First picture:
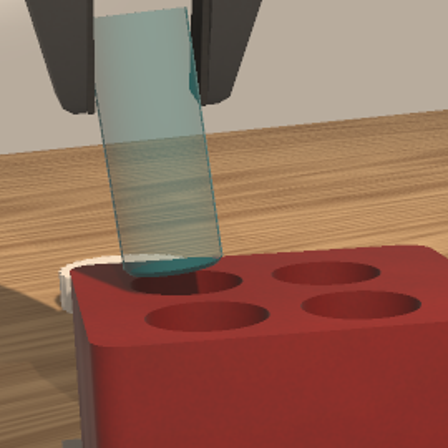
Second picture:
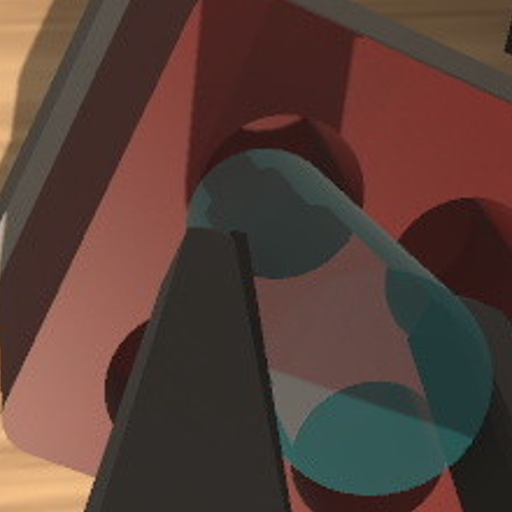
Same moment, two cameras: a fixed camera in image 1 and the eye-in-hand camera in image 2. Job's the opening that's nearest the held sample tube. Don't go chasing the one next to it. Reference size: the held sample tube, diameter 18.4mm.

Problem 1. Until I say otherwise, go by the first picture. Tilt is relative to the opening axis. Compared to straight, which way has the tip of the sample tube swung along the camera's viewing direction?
Toward the camera
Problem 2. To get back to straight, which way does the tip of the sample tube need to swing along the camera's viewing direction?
Away from the camera
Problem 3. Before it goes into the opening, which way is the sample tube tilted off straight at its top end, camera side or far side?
Far side
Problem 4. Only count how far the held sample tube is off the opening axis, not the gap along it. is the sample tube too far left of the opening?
yes
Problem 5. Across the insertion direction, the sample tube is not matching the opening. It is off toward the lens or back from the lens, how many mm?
Toward the lens, 3.2 mm.
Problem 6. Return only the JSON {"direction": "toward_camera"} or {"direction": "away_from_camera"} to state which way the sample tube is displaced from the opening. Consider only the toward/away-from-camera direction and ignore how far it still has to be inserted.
{"direction": "toward_camera"}
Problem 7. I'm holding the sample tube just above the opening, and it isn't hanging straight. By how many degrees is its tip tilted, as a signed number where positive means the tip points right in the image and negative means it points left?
6°
